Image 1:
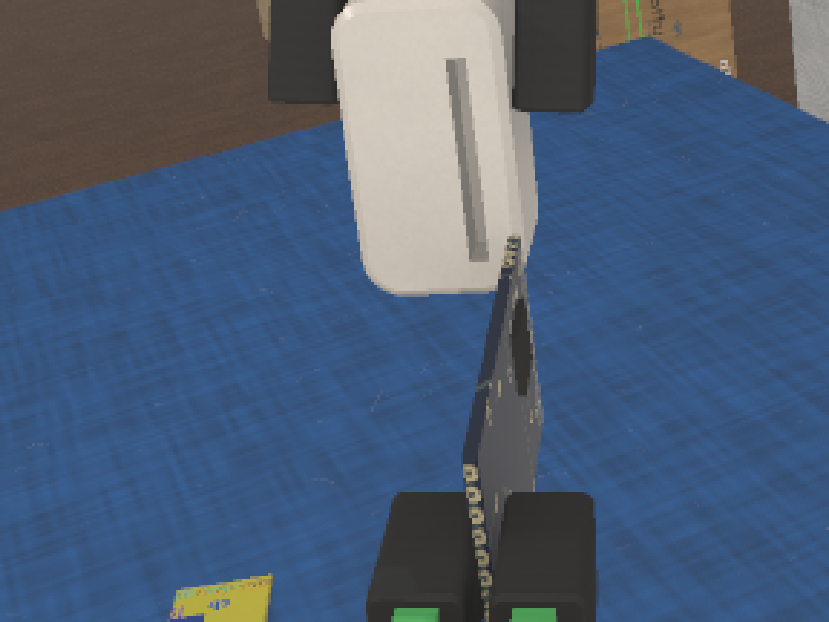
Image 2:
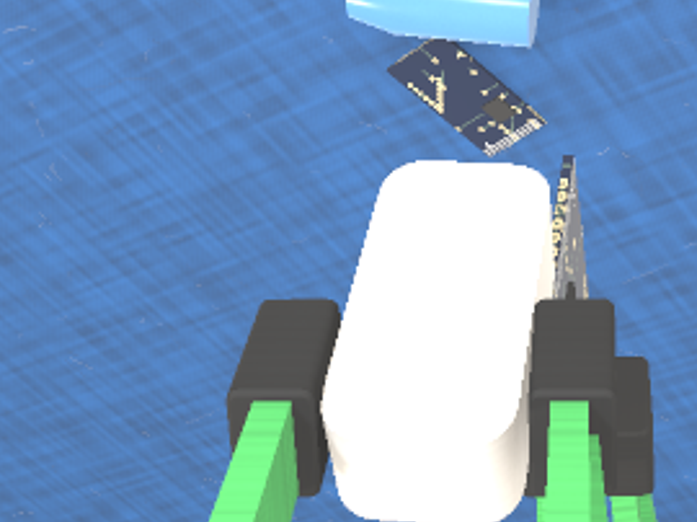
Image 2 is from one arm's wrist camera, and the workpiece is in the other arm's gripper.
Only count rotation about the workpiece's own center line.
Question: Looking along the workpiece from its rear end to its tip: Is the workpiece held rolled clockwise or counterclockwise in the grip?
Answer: counterclockwise

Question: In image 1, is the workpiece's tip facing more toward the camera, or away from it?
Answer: away
